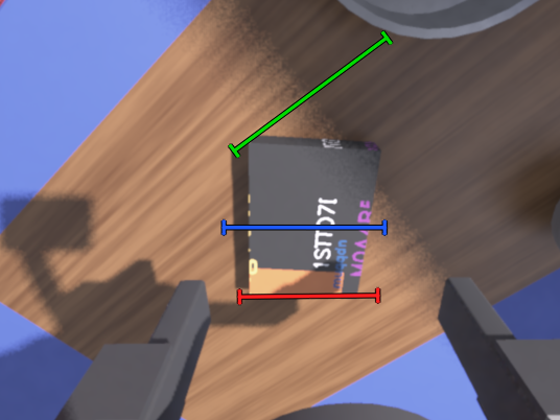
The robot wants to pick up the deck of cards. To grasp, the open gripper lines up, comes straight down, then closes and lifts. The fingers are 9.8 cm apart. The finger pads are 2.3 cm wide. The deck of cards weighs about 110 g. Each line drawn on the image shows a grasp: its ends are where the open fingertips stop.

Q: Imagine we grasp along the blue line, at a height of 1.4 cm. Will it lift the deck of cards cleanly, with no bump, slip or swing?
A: Yes.
